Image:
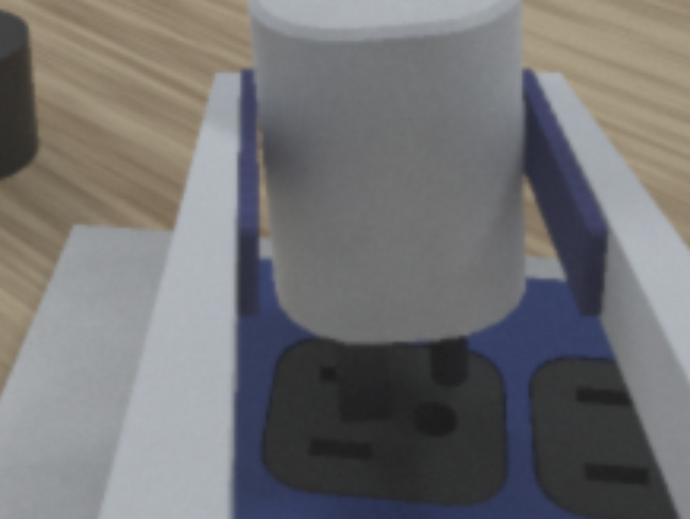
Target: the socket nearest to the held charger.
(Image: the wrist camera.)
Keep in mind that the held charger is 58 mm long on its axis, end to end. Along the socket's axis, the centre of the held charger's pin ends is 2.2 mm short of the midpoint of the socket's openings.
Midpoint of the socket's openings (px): (386, 414)
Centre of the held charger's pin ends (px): (402, 380)
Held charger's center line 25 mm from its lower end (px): (393, 213)
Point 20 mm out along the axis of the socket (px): (389, 283)
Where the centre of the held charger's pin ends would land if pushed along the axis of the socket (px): (402, 393)
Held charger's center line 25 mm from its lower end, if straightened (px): (408, 214)

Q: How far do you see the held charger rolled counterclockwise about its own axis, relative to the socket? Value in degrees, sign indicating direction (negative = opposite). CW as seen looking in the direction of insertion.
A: 8

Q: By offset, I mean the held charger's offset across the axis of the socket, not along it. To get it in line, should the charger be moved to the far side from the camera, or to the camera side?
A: To the camera side, 3.9 mm.

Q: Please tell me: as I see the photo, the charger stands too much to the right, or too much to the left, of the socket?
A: Too much to the right

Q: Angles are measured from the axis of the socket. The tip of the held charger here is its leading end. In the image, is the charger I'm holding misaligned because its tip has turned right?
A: Yes

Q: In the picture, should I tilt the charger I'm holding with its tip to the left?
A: Yes
